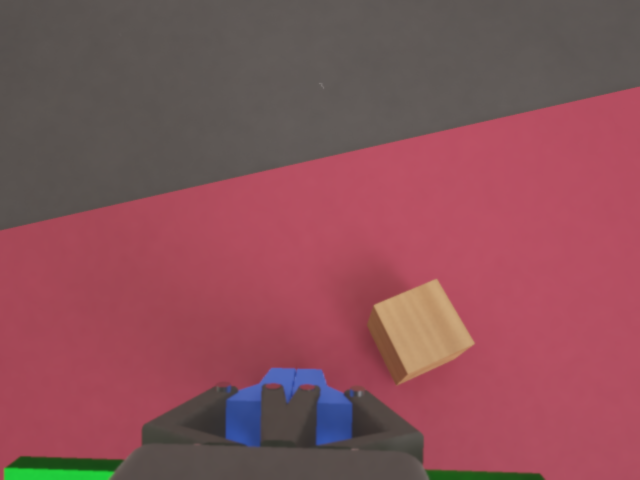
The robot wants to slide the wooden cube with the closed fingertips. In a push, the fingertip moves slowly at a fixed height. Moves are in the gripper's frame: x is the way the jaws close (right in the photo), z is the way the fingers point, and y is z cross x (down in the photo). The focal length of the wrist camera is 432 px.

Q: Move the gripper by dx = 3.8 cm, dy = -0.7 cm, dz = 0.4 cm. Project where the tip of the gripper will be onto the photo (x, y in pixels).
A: (399, 369)

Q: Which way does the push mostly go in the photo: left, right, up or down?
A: right

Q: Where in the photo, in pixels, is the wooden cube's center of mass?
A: (415, 333)

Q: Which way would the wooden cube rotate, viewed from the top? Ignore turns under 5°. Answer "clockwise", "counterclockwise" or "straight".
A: counterclockwise
